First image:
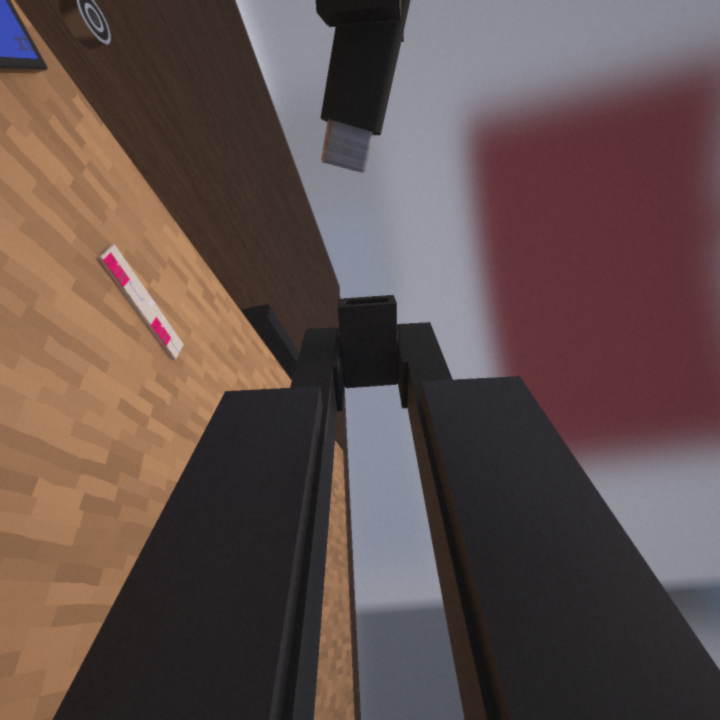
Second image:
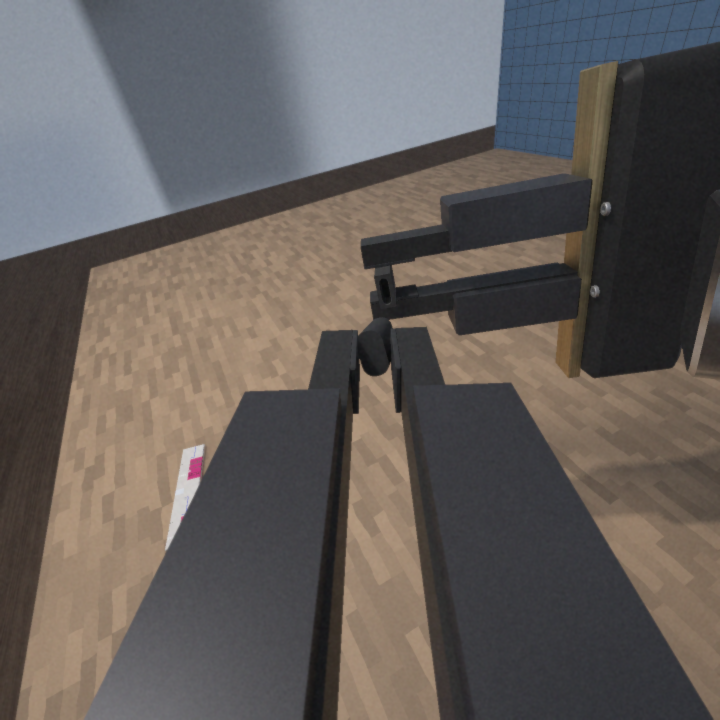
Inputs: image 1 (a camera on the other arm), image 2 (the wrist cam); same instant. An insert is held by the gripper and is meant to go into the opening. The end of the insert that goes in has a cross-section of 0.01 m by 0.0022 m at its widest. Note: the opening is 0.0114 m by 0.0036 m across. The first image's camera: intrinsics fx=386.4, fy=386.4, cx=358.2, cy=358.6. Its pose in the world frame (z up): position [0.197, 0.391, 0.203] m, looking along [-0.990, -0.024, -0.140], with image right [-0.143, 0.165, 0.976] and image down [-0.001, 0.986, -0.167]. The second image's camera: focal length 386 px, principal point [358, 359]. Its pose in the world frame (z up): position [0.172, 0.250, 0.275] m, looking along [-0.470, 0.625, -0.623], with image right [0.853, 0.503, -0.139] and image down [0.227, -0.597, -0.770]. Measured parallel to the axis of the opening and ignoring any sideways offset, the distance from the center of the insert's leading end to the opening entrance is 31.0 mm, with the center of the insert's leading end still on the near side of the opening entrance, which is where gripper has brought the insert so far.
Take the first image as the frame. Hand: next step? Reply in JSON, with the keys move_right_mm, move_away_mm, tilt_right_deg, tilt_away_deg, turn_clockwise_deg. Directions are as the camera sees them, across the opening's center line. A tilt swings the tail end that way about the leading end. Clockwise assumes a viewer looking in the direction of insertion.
{"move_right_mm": 3.6, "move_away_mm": 0.0, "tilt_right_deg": -17, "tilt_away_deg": -4, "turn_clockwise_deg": 6}
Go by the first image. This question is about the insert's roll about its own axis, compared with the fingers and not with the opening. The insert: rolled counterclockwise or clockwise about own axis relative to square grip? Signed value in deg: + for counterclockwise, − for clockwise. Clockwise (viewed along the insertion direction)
+13
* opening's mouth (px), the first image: [366, 300]
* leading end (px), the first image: [343, 167]
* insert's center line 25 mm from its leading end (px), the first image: [369, 29]
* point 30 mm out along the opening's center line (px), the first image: [359, 171]
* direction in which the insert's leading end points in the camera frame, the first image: [-0.23, 0.90, 0.38]
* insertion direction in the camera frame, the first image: [0.06, 0.89, 0.46]
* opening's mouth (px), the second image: [385, 291]
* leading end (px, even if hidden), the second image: [386, 332]
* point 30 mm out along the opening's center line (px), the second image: [384, 322]
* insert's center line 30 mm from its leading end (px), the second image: [373, 351]
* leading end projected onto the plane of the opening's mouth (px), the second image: [386, 299]
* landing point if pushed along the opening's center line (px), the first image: [352, 301]
